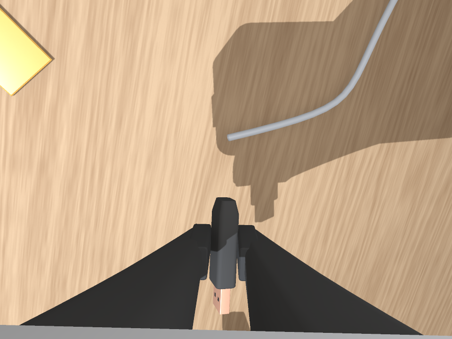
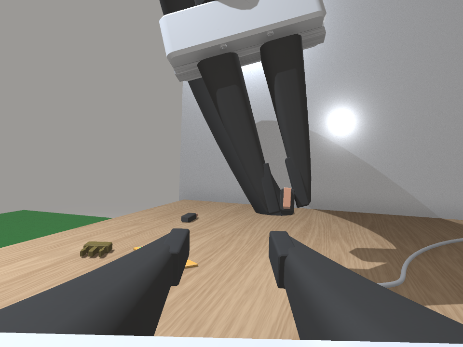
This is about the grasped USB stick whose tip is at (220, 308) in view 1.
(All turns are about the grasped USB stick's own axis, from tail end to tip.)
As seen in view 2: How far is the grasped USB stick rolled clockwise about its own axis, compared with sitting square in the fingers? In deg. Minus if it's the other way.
17

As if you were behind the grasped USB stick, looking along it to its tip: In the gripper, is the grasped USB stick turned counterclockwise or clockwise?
Counterclockwise

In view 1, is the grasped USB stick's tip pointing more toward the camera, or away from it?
Away

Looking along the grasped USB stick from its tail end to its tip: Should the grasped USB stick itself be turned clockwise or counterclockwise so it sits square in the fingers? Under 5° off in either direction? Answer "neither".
Clockwise
